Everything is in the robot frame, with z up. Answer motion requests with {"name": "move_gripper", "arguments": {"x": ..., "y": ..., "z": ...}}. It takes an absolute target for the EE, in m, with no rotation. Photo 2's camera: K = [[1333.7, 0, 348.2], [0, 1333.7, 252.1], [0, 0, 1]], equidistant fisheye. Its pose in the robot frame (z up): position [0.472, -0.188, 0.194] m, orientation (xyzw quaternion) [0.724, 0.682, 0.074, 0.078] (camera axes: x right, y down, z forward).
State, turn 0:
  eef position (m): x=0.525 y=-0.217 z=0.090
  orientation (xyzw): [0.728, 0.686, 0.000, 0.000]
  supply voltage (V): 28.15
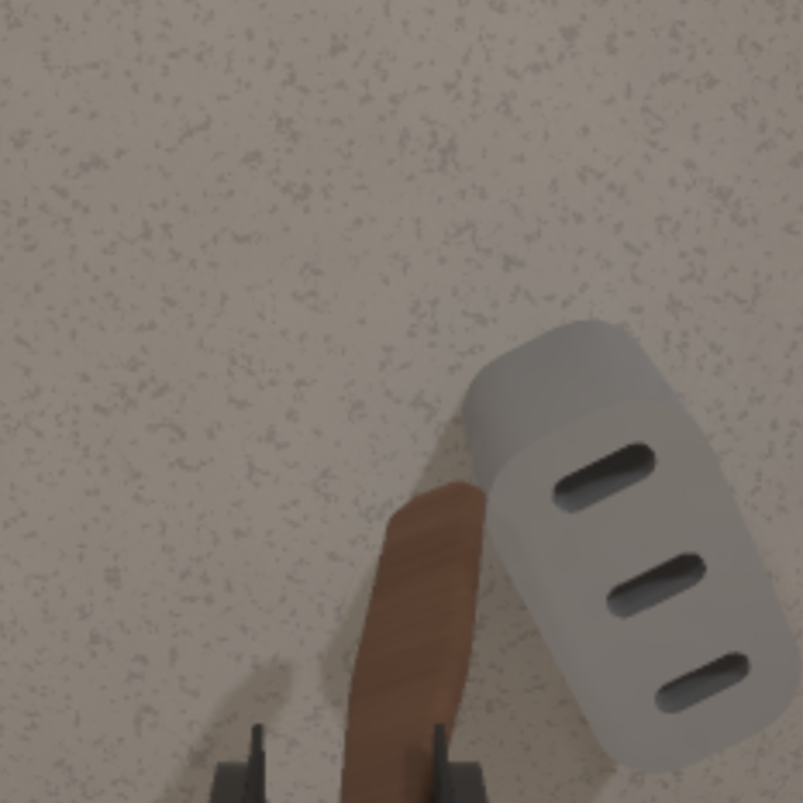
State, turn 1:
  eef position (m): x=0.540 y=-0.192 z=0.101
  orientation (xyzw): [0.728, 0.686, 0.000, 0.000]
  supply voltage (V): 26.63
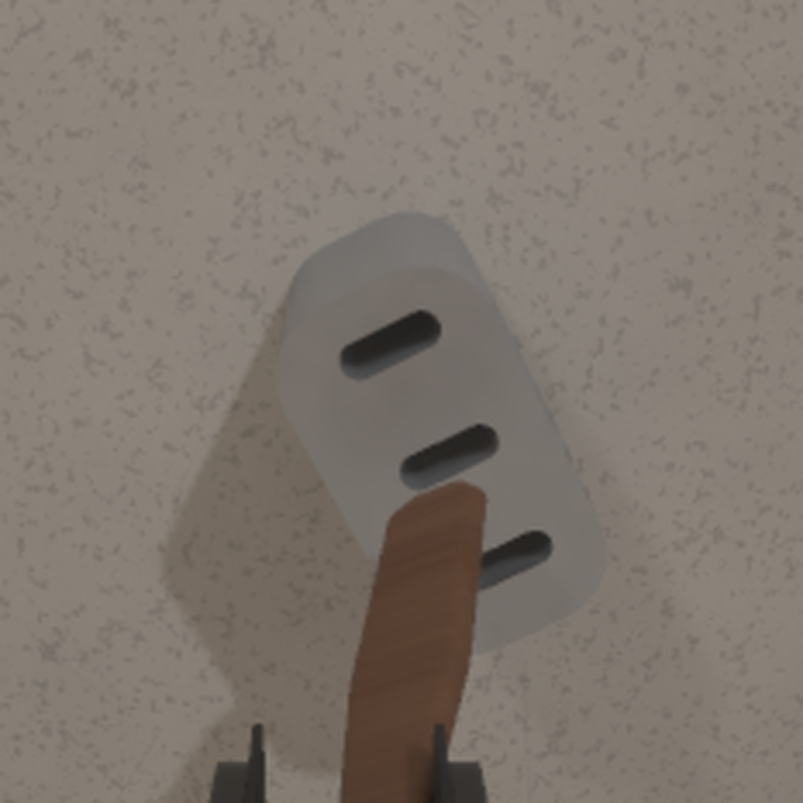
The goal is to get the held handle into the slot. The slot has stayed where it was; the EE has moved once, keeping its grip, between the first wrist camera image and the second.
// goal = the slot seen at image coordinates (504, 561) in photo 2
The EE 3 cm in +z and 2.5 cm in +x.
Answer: {"name": "move_gripper", "arguments": {"x": 0.565, "y": -0.192, "z": 0.131}}
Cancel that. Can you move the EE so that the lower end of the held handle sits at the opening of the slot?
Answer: {"name": "move_gripper", "arguments": {"x": 0.555, "y": -0.183, "z": 0.089}}
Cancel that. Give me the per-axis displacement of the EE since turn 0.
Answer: x=0.015 y=0.025 z=0.011
